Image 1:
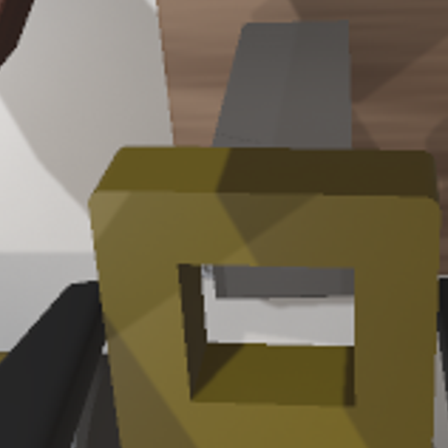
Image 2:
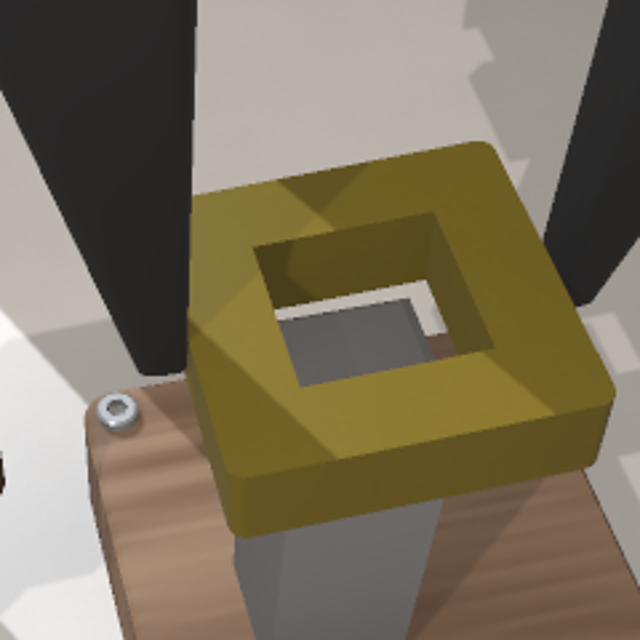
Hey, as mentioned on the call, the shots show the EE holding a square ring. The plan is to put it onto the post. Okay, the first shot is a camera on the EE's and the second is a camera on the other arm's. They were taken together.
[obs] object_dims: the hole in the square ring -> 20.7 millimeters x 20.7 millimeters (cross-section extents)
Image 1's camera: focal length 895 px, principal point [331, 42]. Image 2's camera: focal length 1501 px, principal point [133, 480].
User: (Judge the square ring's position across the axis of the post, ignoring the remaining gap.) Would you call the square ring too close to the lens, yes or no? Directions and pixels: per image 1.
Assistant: No
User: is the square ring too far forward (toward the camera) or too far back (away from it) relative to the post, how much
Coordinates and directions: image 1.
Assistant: too far back, 3 mm
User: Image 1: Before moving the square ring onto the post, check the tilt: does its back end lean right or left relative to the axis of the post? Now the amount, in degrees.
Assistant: Left, 3°
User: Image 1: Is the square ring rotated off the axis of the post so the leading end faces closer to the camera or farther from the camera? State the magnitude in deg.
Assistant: Farther, 1°
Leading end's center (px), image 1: [279, 281]
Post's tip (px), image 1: [281, 248]
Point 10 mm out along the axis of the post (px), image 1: [276, 297]
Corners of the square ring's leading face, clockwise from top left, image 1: [113, 144], [436, 149], [428, 404], [144, 395]
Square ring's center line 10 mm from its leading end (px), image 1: [270, 332]
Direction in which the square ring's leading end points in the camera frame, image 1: [0.06, -0.37, 0.93]
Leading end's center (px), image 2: [364, 362]
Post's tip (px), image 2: [356, 363]
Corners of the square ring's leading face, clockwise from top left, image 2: [155, 271], [479, 207], [603, 466], [231, 543]
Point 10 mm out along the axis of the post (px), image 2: [365, 305]
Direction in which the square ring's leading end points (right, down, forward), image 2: [0.08, 0.58, 0.81]
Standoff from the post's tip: 3 mm
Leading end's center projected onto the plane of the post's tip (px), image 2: [361, 381]
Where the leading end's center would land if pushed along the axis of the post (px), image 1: [281, 265]
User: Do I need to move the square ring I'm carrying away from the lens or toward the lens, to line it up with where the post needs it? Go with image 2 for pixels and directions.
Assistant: I need to move it away from the lens.
